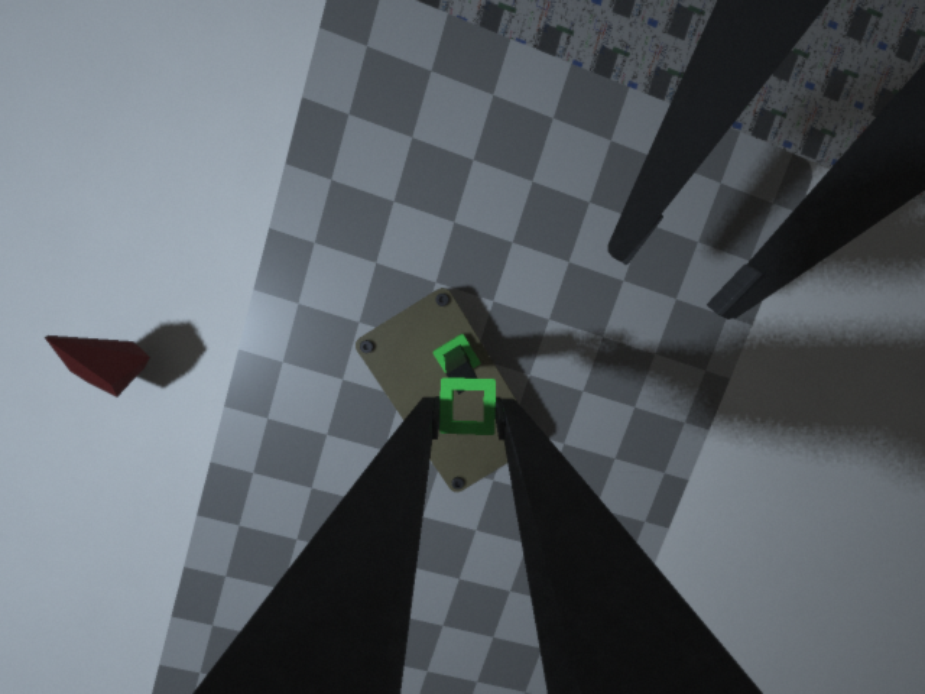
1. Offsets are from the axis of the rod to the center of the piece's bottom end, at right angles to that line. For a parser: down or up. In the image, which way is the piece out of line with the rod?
down
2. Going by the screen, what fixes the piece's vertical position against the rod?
Bring it higher
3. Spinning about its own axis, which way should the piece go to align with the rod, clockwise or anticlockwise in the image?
It should go anticlockwise.
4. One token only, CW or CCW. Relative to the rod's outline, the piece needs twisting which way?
CCW
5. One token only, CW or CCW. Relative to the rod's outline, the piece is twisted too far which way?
CW
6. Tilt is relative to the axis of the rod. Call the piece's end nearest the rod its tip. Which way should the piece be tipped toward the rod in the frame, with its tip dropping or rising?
rising
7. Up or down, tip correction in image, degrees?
Up 12°
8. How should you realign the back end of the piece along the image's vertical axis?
Tilt it down
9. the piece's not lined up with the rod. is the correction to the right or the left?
to the left
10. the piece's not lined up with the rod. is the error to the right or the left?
to the right
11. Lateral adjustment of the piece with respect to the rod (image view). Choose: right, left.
Left
